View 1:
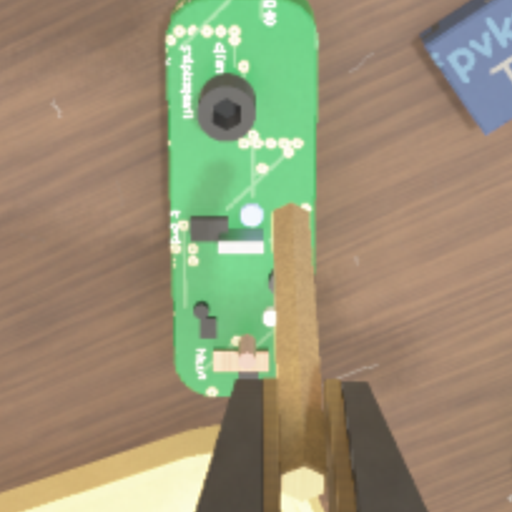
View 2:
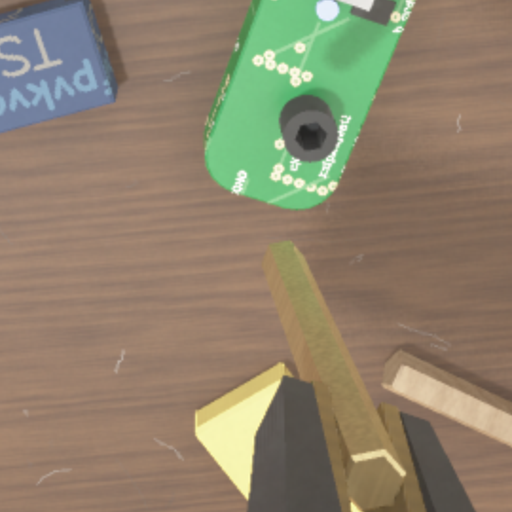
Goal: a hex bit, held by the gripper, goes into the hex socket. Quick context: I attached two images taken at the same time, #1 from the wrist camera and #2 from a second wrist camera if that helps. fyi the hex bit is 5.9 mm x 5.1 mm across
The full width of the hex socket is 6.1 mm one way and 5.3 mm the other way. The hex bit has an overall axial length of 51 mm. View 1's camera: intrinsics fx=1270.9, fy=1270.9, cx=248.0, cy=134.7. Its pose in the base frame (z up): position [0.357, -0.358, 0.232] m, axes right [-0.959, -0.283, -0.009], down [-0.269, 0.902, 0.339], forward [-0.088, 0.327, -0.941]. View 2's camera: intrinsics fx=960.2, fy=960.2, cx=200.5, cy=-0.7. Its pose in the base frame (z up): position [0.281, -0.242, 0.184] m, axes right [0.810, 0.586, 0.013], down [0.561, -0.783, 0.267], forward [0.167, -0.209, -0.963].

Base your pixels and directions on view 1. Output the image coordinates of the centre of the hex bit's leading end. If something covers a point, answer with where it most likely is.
x=290, y=218

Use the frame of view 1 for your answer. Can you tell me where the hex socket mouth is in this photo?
x=226, y=114

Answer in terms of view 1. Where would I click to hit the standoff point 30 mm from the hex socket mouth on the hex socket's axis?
x=221, y=177

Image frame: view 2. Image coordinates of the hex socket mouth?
x=311, y=136

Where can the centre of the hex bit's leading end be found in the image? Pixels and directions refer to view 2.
x=281, y=259

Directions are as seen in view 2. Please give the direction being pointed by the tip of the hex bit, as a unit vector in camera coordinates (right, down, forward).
[-0.07, -0.10, 0.99]

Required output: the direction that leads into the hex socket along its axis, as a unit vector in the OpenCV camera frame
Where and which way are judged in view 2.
[-0.01, -0.27, 0.96]

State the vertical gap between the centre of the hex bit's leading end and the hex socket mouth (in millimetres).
47

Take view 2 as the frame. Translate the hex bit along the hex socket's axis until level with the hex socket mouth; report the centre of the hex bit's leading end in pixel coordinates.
x=257, y=123

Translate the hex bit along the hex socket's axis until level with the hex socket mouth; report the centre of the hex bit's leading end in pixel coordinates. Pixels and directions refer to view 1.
x=284, y=110

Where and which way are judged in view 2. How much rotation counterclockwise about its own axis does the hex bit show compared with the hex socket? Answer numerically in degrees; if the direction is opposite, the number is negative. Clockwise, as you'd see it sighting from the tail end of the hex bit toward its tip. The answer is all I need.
-1.4

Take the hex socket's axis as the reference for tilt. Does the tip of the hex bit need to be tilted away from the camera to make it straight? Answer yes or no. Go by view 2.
no

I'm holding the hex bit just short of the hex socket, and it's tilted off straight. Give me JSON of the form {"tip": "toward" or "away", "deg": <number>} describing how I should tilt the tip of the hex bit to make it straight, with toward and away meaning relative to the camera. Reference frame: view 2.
{"tip": "toward", "deg": 8.7}

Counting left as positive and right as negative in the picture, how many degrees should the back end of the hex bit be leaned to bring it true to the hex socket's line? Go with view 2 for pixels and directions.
5.3°

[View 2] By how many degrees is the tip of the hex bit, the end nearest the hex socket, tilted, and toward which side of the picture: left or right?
5.3° to the left

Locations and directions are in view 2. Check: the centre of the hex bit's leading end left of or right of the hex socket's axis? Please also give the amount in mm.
9 mm left

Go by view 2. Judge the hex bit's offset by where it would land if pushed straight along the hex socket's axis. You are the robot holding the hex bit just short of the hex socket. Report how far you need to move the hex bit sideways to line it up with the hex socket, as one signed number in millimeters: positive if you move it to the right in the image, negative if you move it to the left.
+9 mm

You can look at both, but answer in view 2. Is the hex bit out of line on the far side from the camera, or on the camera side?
On the camera side, 5 mm.
